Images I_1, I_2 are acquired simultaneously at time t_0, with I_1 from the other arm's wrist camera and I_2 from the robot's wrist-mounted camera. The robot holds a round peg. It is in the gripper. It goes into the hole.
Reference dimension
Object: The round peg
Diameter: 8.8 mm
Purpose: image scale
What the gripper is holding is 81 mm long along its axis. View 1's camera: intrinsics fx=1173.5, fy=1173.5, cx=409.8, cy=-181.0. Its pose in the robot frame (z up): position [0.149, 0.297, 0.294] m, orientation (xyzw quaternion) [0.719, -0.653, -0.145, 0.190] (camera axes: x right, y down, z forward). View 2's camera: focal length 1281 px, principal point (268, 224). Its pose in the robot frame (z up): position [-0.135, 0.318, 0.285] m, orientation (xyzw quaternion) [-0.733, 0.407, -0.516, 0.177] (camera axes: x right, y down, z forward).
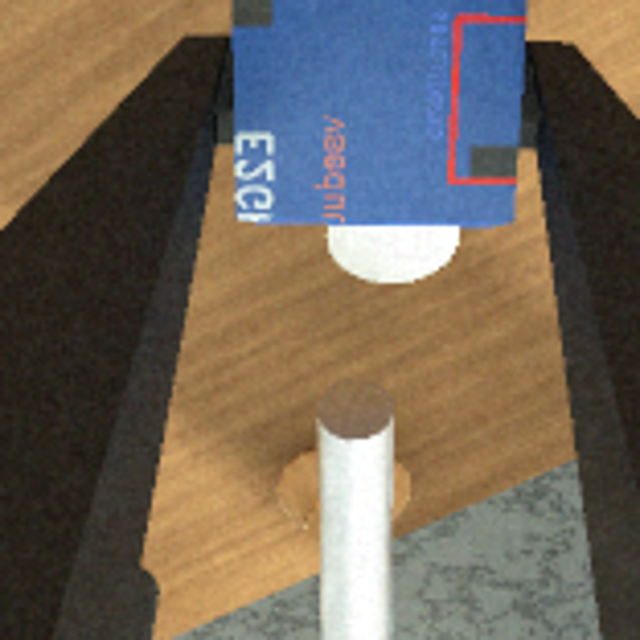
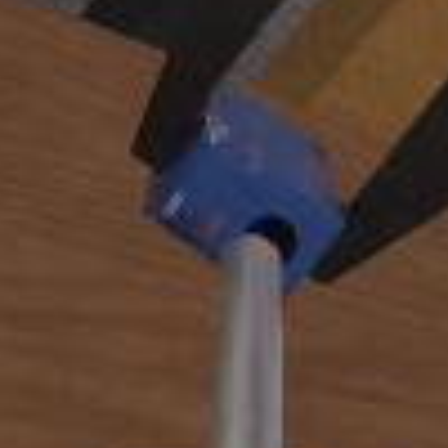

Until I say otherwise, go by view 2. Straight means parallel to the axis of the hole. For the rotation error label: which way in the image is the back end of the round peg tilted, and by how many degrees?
Left, 2.2°
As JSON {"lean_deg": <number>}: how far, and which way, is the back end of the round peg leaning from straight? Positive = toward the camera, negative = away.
{"lean_deg": -3.8}
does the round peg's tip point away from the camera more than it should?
no
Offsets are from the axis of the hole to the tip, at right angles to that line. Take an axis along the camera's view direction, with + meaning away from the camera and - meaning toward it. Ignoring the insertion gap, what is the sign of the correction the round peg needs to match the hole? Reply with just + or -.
+
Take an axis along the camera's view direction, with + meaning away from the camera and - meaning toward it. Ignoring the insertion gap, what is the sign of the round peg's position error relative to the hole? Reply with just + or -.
-
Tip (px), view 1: (355, 408)
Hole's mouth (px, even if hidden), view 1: (423, 185)
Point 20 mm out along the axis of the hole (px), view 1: (417, 334)
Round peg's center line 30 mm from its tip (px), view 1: (356, 588)
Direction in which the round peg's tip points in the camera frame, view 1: [0.02, -0.93, -0.37]
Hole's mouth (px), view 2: (269, 242)
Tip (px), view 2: (250, 263)
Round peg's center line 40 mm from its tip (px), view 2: (242, 409)
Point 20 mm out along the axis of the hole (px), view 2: (273, 287)
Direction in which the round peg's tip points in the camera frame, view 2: [0.01, -0.39, 0.92]
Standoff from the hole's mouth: 27.4 mm
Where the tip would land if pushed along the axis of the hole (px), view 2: (247, 203)
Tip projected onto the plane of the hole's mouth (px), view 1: (359, 202)
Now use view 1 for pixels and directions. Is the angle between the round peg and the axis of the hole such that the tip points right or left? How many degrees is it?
Left, 0.7°
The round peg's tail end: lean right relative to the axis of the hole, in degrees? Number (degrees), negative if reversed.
0.7
